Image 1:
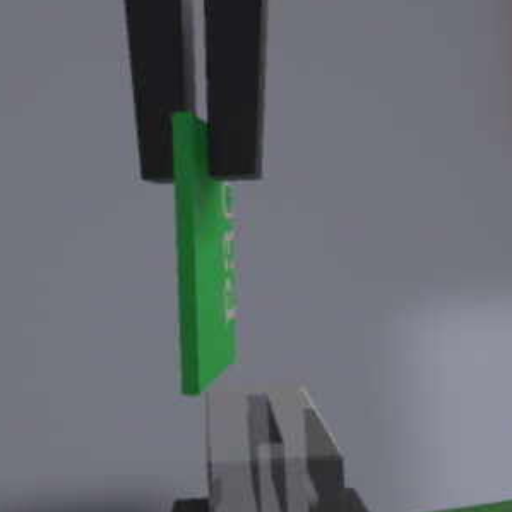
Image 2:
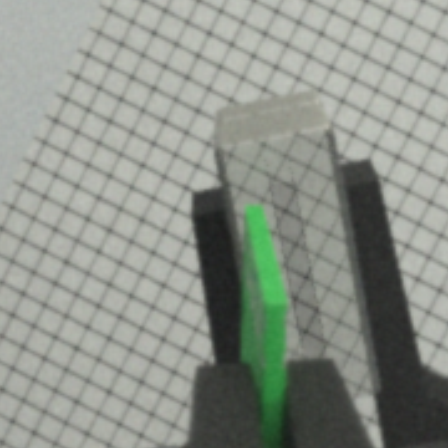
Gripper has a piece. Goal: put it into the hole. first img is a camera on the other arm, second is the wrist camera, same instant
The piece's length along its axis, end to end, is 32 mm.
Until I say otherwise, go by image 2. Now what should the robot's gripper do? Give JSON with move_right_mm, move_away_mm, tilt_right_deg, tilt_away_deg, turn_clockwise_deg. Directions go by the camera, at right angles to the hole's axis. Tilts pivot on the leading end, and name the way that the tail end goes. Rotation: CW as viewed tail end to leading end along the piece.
{"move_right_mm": 6.4, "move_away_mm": -0.1, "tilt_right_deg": -2, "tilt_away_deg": 1, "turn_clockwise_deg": -12}
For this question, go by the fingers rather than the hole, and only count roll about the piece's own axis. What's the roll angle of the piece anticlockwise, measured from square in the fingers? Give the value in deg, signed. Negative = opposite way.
-4
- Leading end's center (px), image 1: x=211, y=376
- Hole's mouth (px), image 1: x=262, y=416
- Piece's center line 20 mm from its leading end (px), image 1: x=207, y=222
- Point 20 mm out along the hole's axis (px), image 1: x=253, y=265
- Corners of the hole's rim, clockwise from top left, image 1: x=245, y=395, x=266, y=394, x=284, y=442, x=257, y=444
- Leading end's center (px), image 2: x=251, y=299
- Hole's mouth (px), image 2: x=299, y=275
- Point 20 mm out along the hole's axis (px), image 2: x=312, y=341
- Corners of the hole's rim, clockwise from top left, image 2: x=269, y=185, x=293, y=180, x=328, y=362, x=305, y=366
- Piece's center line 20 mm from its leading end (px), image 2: x=262, y=368
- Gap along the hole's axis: 5.8 mm
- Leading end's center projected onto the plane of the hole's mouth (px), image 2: x=249, y=282
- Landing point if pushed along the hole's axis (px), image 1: x=214, y=419
